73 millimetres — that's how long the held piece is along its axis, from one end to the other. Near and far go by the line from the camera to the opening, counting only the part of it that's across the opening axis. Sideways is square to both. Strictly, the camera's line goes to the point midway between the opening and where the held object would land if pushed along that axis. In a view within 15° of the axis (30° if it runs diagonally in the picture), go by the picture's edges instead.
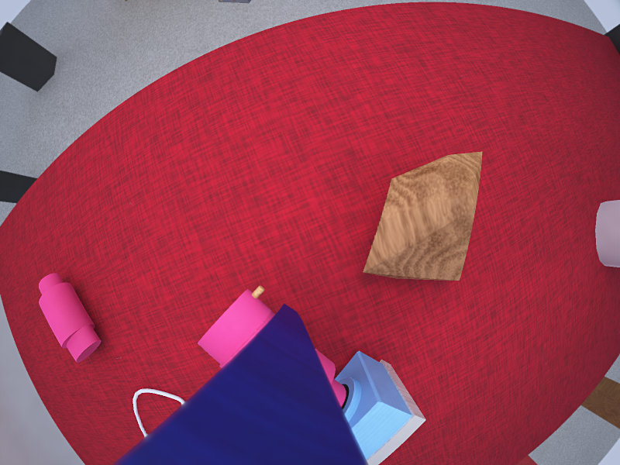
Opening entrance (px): [334, 403]
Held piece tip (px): [329, 404]
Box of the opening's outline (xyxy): [320, 383, 348, 423]
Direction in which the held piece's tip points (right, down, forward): [0.73, 0.68, -0.01]
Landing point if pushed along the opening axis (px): [336, 407]
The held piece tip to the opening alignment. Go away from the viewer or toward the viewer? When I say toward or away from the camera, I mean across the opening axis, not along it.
Away
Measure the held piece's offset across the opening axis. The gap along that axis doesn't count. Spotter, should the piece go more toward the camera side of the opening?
No
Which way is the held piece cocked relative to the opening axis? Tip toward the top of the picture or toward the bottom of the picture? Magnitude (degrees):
8 degrees down
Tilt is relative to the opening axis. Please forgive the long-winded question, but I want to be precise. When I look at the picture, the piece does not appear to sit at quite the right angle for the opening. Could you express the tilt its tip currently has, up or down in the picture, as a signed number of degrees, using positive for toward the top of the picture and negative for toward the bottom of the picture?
-8°
